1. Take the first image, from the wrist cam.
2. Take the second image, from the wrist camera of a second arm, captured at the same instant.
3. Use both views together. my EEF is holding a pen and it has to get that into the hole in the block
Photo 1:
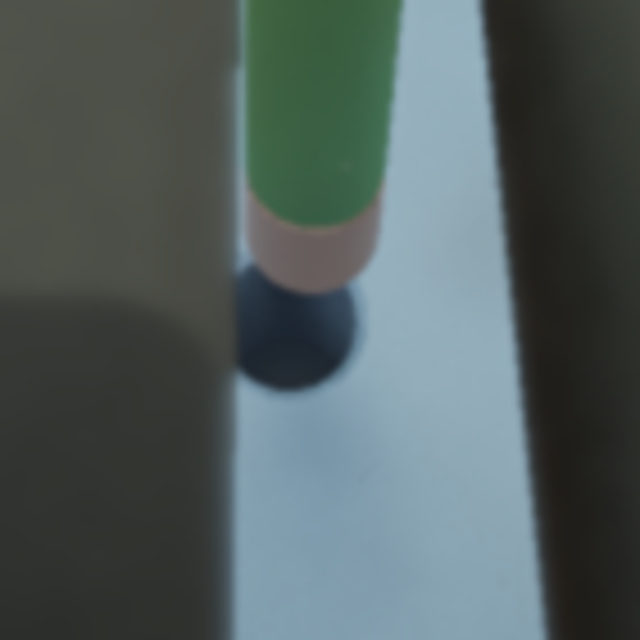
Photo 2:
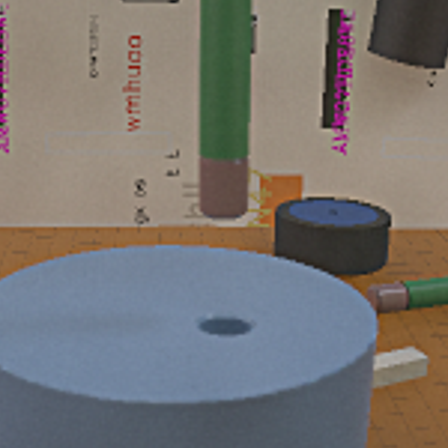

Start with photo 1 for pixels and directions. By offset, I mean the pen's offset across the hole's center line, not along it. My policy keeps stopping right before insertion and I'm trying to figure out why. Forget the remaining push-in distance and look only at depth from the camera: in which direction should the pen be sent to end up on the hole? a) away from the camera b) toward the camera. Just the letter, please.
a
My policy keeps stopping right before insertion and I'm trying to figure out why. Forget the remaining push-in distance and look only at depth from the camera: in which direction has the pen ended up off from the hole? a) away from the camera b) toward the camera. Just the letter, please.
b
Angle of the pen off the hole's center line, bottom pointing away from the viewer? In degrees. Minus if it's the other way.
-3
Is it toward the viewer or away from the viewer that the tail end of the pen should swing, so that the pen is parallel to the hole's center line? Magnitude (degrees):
toward, 3°
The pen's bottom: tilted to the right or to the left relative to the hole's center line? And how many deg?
0°
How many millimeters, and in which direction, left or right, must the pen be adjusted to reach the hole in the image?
1.6 mm, left
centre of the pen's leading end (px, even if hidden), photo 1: (311, 230)
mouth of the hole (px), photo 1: (288, 317)
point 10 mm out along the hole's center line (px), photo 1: (289, 274)
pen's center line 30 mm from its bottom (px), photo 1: (321, 41)
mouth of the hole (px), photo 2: (225, 323)
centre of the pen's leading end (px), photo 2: (223, 213)
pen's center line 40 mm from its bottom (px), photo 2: (226, 12)
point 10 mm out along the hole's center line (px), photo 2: (226, 277)
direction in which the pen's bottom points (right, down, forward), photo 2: [-0.03, 0.90, 0.43]
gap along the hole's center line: 22.9 mm
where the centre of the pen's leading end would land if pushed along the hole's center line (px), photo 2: (220, 320)
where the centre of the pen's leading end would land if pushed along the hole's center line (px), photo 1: (307, 332)
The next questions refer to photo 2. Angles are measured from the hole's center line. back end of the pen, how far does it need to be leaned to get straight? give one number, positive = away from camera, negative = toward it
+2°
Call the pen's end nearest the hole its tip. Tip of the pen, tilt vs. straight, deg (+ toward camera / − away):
-2°
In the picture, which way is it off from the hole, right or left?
left
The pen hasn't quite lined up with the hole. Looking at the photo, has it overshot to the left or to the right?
It has overshot to the left.
